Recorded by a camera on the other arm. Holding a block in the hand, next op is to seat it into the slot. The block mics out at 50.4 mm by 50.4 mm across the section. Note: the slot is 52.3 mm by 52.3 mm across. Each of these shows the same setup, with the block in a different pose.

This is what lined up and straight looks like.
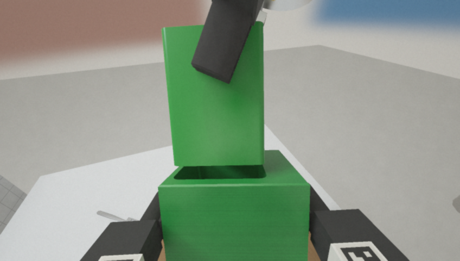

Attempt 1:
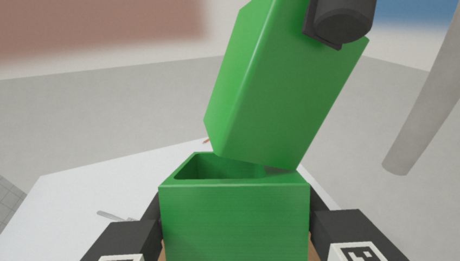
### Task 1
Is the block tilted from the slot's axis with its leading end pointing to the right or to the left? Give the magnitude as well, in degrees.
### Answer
22.8° left
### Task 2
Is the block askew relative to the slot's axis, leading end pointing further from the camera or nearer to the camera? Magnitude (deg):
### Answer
10.3° further
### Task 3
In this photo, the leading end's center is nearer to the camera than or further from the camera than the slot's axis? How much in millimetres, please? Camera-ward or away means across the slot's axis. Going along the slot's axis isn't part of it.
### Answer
6 mm nearer
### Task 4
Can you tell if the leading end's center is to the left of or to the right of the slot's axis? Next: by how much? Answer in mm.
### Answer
15 mm right
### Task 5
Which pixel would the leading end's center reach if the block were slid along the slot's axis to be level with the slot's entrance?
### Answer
[245, 165]
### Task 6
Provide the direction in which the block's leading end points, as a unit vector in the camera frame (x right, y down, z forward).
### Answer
[-0.35, 0.89, 0.30]

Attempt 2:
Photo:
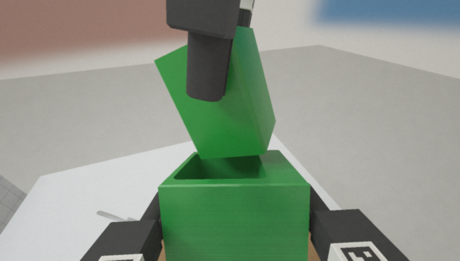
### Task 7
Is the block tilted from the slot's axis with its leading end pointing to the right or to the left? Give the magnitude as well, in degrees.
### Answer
16.7° right
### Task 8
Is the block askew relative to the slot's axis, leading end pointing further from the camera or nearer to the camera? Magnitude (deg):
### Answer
14.3° further
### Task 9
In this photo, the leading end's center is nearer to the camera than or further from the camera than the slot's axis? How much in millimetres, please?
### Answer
18 mm further
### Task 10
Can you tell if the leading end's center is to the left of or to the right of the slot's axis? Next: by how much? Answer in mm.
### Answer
13 mm right
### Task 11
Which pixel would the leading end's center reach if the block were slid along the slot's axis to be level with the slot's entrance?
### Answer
[240, 154]
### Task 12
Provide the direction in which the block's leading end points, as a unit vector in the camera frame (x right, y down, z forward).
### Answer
[0.32, 0.87, 0.37]

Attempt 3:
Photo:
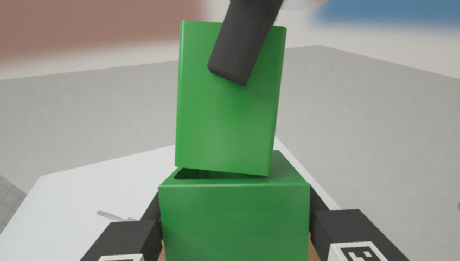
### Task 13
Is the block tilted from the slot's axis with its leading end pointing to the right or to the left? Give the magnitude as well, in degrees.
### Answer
6.9° left
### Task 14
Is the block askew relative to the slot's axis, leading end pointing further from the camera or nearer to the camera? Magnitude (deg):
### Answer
1.3° nearer
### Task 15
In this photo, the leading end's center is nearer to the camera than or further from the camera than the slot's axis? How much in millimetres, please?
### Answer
6 mm nearer
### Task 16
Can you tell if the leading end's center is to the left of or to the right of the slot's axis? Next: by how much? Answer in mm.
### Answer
2 mm right
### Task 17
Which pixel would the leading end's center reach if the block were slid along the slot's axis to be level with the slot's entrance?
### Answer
[226, 165]
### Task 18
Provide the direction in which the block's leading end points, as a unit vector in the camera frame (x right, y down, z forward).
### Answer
[-0.08, 0.99, 0.12]

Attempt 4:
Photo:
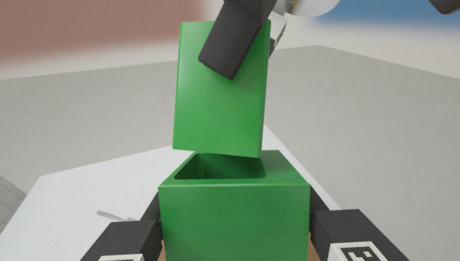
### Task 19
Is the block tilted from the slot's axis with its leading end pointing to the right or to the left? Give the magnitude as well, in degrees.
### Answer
6.7° left
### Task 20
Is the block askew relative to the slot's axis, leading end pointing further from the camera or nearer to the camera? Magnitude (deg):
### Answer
7.1° nearer
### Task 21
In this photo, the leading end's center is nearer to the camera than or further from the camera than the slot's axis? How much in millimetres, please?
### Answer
1 mm nearer
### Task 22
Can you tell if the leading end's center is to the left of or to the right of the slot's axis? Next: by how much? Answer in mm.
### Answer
1 mm right
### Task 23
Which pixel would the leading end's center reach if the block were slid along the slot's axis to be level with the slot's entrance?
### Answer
[224, 163]
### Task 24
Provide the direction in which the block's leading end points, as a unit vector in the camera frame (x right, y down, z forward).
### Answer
[-0.07, 1.00, 0.02]

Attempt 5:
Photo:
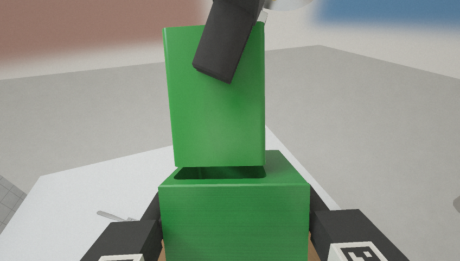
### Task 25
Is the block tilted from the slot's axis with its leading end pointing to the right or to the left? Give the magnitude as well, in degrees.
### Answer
0.0°
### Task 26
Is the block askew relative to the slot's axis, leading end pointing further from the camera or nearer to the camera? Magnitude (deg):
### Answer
0.0°
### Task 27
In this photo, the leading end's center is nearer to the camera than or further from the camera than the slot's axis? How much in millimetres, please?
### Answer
0 mm
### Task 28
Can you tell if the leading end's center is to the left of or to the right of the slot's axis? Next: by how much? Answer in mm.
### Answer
0 mm
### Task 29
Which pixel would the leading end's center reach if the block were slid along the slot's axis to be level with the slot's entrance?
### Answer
[224, 163]
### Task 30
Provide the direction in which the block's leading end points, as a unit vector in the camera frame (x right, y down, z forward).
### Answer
[0.04, 0.99, 0.15]

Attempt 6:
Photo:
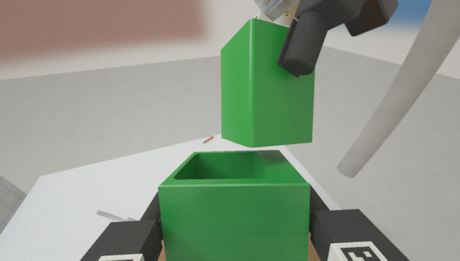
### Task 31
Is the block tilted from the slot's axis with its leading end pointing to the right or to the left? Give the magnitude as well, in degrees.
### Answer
1.8° left
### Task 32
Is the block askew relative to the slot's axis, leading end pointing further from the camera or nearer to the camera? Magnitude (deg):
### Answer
3.2° nearer
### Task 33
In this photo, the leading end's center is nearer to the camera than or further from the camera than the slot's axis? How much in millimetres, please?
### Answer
16 mm further
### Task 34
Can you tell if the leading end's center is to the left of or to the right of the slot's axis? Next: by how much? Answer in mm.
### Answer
29 mm right
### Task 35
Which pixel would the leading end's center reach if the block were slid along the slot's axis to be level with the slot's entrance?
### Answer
[262, 155]
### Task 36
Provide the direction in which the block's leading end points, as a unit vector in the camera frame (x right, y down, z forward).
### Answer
[0.00, 1.00, 0.10]

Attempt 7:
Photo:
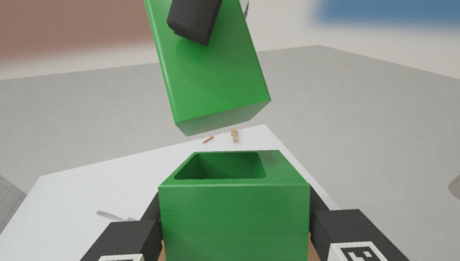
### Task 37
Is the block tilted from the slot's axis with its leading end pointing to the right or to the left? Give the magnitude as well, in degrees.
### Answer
12.8° right
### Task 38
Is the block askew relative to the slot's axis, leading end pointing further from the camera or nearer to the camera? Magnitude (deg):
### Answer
15.9° nearer
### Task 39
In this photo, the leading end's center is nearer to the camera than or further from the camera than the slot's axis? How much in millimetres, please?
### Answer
6 mm nearer
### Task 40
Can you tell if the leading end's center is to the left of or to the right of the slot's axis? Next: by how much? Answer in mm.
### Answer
0 mm
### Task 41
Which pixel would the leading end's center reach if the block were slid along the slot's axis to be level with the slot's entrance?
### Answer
[223, 165]
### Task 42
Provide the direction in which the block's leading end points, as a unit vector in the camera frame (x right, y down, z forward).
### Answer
[0.27, 0.96, -0.11]
